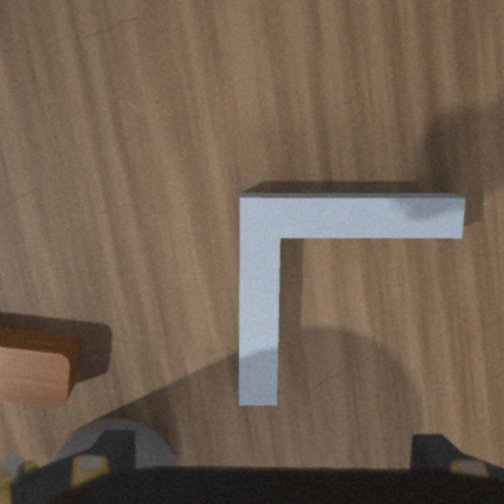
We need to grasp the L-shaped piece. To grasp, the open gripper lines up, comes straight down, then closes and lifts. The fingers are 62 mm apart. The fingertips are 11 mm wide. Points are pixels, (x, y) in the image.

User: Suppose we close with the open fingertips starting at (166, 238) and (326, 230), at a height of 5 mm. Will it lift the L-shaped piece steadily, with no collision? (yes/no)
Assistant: no
